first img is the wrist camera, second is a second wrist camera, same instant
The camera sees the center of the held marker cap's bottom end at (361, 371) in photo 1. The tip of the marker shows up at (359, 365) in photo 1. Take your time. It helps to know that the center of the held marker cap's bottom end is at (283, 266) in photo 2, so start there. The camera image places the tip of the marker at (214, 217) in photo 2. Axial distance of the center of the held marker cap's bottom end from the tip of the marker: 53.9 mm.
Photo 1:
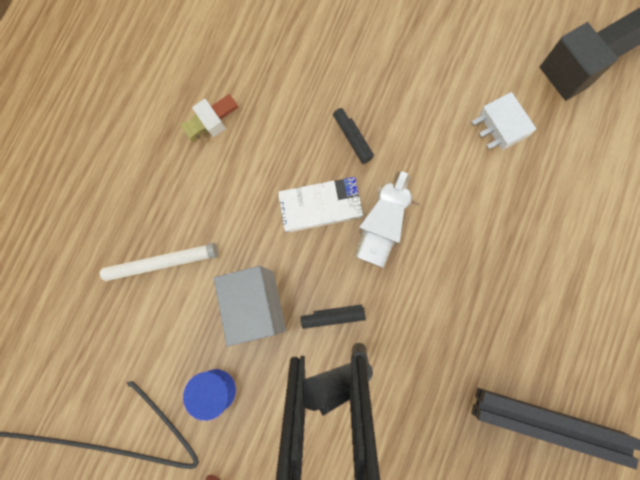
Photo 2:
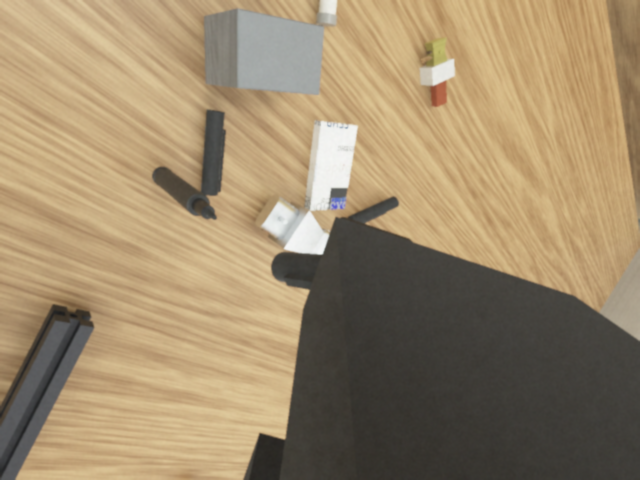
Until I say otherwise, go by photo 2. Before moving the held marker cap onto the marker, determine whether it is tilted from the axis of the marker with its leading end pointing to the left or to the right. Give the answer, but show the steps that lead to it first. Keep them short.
Leading end at (283, 266)
10 mm back along its center line: (300, 268)
If it were straight, that would be at (298, 278)
The difference has a component of 3.0 px to the right
At about 2.7 px/mm, that's 3.0 / 2.7 = 1.1 mm
Its tail end leans asin(1.1 / 10) = 6° that way, so its leading end points to the left
Final answer: left
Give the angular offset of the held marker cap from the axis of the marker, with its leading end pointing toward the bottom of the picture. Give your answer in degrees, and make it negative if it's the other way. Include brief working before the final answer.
Leading end at (283, 266)
10 mm back along its center line: (300, 268)
If it were straight, that would be at (298, 278)
The difference has a component of 8.0 px toward the top of the picture
At about 2.63 px/mm, that's 8.0 / 2.63 = 3.0 mm
Its tail end leans asin(3.0 / 10) = 17° that way, so its leading end points toward the bottom of the picture
Final answer: 17
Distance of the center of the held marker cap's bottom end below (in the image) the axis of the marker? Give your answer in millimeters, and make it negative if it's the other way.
2.4
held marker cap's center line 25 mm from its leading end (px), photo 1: (341, 380)
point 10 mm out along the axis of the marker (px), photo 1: (359, 367)
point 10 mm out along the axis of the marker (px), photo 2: (223, 224)
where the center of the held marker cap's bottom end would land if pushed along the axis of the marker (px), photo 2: (224, 220)
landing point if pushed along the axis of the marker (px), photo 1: (360, 357)
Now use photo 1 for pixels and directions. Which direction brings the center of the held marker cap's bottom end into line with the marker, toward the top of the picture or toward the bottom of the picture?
down
